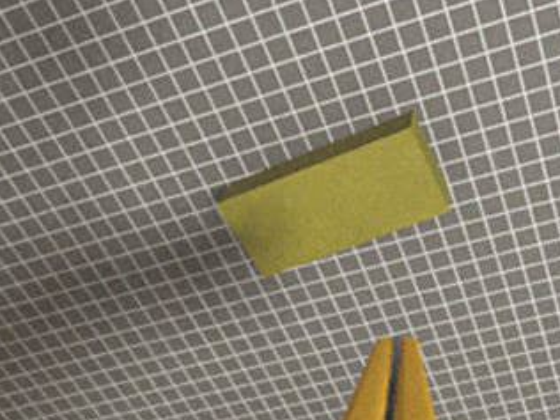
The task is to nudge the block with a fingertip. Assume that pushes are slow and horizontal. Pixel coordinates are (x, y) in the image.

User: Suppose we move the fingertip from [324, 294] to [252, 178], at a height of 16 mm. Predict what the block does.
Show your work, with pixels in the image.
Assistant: In the image, it goes mostly up.
The center of mass is at [336, 196].
The push's line passes left of the center of mass.
Pushing up, left of the center of mass, turns it clockwise.
Answer: It slides, and turns clockwise by about 45° (seen from above).
